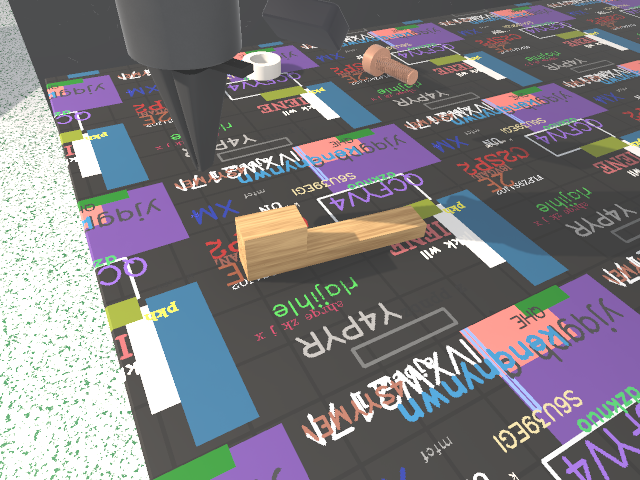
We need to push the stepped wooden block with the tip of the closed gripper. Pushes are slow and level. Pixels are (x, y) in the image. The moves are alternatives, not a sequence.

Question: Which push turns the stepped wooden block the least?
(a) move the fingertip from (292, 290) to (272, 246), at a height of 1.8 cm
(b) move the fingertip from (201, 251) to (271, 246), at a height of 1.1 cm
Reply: (b)

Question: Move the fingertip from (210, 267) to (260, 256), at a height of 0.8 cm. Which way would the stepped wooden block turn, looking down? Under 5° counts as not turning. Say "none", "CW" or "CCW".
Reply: none

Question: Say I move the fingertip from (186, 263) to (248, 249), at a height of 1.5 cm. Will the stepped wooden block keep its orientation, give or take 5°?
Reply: Yes

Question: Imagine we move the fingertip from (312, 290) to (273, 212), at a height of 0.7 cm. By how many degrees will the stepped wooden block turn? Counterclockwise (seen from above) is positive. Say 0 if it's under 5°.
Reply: -47

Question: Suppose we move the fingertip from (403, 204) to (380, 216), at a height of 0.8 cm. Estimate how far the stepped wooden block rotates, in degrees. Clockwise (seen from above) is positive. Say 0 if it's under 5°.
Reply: 0

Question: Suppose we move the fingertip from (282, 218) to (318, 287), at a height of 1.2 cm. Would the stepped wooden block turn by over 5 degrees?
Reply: Yes.

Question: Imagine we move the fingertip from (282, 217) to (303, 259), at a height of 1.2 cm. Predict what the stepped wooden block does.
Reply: It slides, and turns counterclockwise by about 25° (seen from above).

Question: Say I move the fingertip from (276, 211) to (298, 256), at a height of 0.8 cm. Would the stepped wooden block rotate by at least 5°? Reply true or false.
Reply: true
